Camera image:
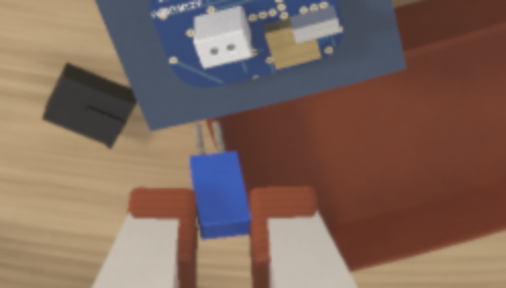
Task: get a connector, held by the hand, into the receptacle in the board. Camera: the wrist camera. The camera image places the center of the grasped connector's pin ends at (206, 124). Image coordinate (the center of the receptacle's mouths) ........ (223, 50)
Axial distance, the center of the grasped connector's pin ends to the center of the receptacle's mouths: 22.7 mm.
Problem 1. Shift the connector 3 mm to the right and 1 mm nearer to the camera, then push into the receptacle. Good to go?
No. Swing the connector's tail end 7 deg to the left and 8 deg nearer to the camera, pivoting on its tip. Roll it 16 deg anticlockwise, as seen from its tail end. Then make that move, and push it straight in.

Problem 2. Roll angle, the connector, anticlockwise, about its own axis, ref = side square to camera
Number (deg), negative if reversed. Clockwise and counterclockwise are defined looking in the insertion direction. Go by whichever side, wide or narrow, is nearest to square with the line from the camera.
-6

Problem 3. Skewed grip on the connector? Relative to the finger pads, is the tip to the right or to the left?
left
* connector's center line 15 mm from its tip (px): (217, 187)
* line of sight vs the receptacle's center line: 33 deg
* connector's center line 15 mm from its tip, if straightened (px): (206, 180)
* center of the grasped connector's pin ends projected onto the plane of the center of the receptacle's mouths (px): (206, 55)
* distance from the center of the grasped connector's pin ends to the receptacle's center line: 4 mm
